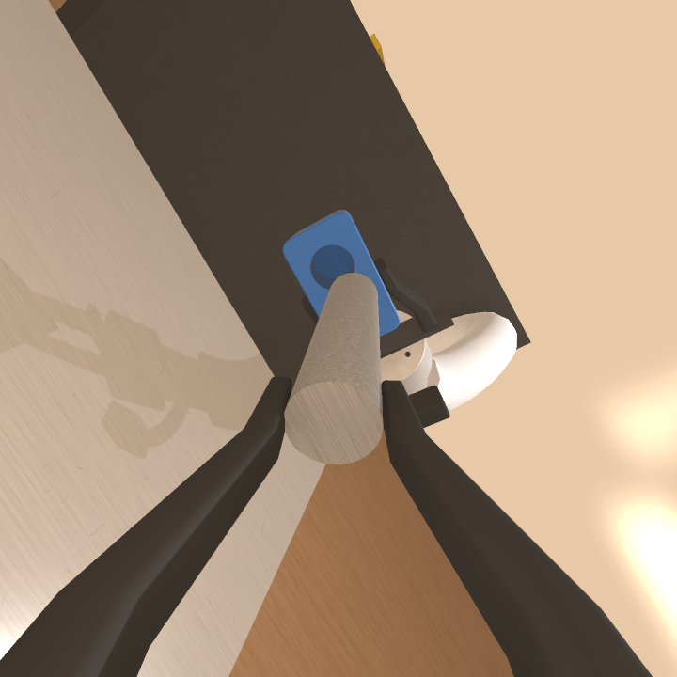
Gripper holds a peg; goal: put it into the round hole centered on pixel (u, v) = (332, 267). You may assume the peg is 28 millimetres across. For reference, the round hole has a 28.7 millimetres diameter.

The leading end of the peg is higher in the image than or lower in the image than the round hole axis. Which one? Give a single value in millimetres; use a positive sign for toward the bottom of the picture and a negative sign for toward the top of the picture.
+11
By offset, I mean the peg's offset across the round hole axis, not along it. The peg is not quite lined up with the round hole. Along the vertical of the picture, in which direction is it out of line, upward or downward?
Downward
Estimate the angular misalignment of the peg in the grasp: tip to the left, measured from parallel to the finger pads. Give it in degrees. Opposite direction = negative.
-4
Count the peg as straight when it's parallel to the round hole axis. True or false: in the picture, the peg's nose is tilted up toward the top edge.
True
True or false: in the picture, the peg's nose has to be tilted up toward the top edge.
False
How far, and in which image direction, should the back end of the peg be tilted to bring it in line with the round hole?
5° to the right
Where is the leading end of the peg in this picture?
(353, 296)
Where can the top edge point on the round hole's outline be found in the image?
(332, 244)
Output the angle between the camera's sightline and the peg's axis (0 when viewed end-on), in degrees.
18 degrees
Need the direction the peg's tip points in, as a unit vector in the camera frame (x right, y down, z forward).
[0.08, -0.40, 0.91]
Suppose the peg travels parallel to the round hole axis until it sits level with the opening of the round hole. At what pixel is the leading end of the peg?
(351, 284)
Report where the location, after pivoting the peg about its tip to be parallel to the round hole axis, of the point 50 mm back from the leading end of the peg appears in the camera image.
(356, 324)
